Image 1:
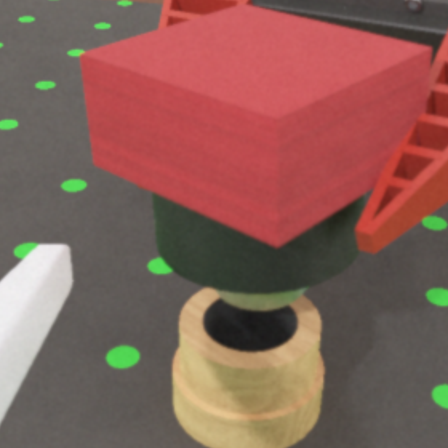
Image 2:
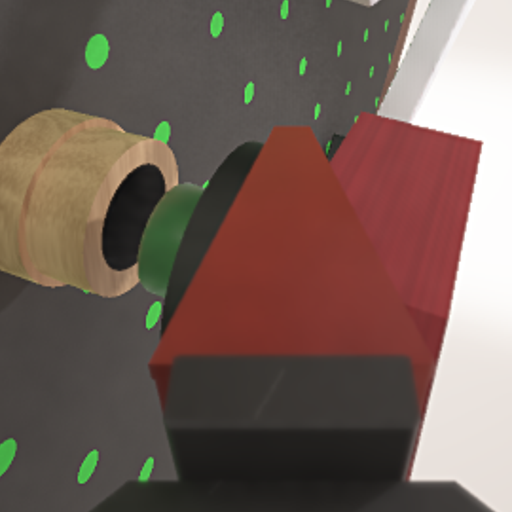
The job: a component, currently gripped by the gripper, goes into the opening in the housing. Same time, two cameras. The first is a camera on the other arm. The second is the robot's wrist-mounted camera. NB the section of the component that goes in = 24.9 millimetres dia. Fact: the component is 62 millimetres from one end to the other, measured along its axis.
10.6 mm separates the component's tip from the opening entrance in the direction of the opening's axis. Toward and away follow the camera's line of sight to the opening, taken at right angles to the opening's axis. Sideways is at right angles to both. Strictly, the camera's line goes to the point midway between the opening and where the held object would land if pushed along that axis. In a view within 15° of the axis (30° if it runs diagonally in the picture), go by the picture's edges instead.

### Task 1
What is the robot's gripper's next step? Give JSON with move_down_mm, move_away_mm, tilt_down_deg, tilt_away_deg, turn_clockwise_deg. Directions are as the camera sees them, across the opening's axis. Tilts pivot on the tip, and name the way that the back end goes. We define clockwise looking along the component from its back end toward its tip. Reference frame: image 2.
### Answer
{"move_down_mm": -2.0, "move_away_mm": 2.4, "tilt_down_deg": -2, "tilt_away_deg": -3, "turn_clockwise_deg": 0}
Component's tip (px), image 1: [260, 283]
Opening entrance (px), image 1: [250, 320]
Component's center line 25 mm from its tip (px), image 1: [259, 198]
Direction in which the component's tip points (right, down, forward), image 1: [0.01, 0.87, 0.50]
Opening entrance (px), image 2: [136, 216]
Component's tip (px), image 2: [167, 235]
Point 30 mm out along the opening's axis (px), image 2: [250, 249]
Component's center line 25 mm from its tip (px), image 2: [268, 269]
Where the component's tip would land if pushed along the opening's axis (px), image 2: [128, 223]
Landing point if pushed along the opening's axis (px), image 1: [258, 315]
